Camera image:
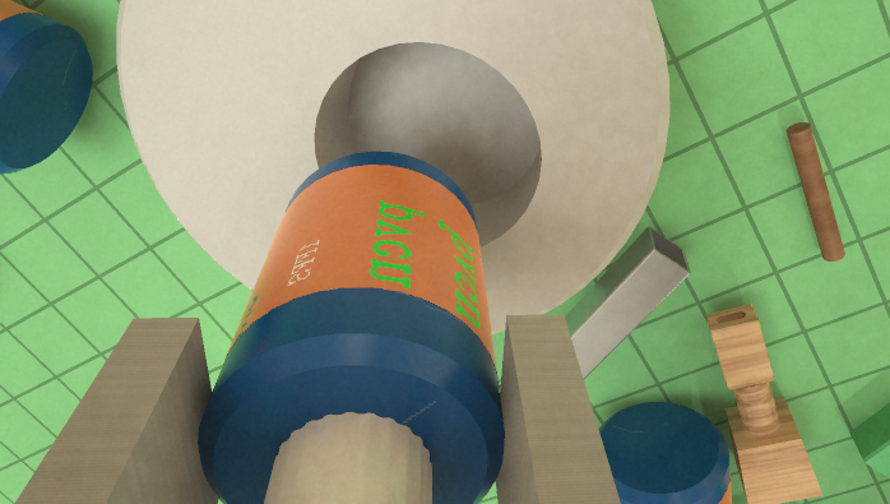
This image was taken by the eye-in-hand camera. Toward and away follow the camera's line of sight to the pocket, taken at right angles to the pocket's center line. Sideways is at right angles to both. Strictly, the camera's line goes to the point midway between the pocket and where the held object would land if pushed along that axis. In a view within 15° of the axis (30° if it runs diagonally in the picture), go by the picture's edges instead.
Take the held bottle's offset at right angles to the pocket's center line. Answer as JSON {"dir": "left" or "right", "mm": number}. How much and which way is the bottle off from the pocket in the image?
{"dir": "left", "mm": 0.8}
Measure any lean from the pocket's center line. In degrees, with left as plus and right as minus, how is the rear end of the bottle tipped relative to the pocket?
-10°
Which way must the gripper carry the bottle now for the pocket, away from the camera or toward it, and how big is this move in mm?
Toward the camera, 11.9 mm.
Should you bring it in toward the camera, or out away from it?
In toward the camera
